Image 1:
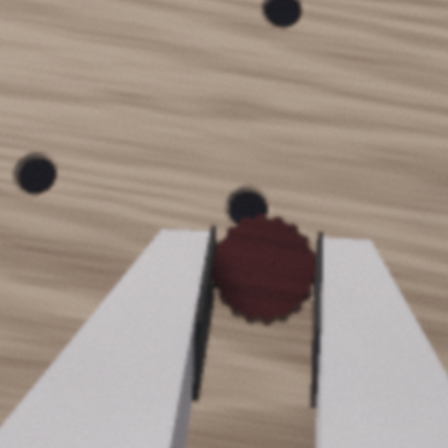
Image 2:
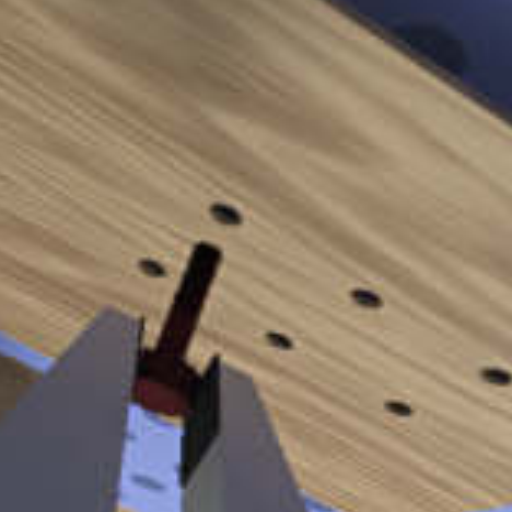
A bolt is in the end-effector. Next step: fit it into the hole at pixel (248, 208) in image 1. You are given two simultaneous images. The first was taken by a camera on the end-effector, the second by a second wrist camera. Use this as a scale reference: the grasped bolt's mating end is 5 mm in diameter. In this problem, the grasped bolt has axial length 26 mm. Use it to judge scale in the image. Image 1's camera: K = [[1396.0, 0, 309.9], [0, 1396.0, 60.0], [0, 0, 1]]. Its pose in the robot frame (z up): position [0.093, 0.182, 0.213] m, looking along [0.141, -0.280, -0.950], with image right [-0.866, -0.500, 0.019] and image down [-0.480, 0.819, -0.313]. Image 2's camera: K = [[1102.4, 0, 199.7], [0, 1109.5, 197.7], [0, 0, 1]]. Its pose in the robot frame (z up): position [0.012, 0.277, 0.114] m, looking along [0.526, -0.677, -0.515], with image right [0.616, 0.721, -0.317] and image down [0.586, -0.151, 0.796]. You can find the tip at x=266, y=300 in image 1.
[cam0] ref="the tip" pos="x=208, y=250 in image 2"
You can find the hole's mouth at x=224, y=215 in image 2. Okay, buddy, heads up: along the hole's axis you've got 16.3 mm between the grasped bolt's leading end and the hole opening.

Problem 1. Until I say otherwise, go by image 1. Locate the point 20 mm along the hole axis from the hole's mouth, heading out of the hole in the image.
x=244, y=176

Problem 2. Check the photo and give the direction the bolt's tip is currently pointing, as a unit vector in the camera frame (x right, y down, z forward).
[-0.02, 0.31, 0.95]

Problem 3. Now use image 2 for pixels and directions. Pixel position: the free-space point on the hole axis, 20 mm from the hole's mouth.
x=187, y=312

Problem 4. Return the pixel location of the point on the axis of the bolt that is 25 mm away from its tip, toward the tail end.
x=154, y=392

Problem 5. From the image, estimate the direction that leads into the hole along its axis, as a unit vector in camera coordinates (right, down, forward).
[0.32, -0.80, 0.52]

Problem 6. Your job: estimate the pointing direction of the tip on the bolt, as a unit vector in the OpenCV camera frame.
[0.32, -0.80, 0.52]

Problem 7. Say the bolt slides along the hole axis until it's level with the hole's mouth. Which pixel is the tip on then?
x=240, y=167

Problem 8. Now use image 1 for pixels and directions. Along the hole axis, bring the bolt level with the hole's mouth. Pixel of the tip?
x=267, y=318

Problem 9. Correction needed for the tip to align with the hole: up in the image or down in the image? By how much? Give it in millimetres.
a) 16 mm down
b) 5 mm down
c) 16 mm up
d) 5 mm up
c

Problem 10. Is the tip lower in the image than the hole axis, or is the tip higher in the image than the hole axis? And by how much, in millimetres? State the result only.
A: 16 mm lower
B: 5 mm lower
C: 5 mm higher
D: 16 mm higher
A
